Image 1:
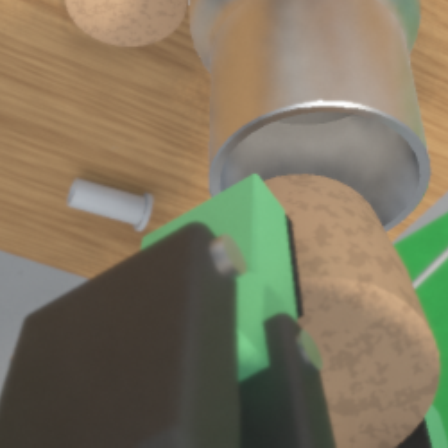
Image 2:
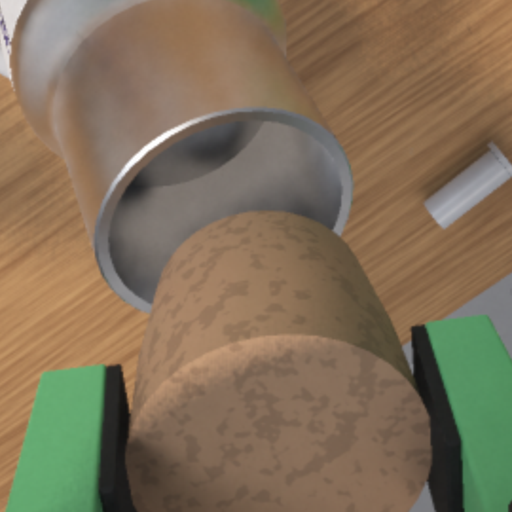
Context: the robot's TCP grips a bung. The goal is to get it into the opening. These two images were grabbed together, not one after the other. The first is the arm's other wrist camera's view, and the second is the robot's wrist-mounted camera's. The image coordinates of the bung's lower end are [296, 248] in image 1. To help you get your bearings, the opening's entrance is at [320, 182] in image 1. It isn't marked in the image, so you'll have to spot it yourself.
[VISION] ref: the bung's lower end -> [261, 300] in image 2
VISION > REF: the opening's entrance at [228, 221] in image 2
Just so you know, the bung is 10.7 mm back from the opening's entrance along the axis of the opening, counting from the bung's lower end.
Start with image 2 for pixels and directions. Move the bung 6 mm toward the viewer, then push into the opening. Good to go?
Not yet. Tilt the bung's back end 11 degrees to the right and 13 degrees away from the viewer, pivoting on its leading end. Then make that move, and slide it straight in.
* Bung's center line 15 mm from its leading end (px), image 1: [304, 308]
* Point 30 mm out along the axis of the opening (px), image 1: [334, 336]
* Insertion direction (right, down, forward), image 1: [-0.06, -0.65, 0.76]
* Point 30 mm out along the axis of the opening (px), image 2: [300, 377]
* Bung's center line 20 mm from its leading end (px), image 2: [273, 399]
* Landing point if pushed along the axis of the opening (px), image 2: [238, 250]
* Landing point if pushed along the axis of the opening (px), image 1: [293, 198]
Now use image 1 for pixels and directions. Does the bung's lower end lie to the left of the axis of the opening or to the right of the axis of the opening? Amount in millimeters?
5 mm left
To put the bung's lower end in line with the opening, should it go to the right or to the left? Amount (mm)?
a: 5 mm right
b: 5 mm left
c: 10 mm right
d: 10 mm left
a
